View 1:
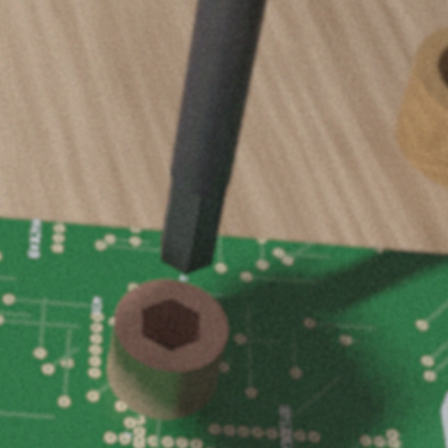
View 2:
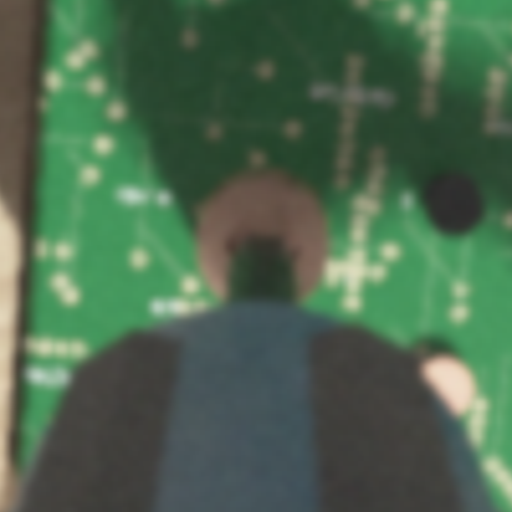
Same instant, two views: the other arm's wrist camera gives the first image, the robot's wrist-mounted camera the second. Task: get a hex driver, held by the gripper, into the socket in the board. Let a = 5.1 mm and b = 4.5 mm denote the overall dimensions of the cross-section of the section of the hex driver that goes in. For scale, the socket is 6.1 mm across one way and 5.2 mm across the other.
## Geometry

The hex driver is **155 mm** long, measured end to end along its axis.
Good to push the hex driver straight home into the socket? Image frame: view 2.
Yes. It's lined up and straight, so push it straight in.
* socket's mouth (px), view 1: (170, 324)
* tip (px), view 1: (185, 254)
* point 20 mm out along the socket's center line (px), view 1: (198, 171)
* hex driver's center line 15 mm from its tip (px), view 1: (208, 131)
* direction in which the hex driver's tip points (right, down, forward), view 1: [-0.10, 0.75, 0.65]
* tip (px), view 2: (262, 264)
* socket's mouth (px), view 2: (263, 247)
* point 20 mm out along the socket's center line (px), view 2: (262, 290)
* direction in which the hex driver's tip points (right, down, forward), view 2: [-0.02, -0.34, 0.94]
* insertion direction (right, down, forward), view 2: [-0.02, -0.34, 0.94]
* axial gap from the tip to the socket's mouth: 9.7 mm
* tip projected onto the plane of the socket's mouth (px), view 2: (263, 245)
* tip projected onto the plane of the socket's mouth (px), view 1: (173, 324)
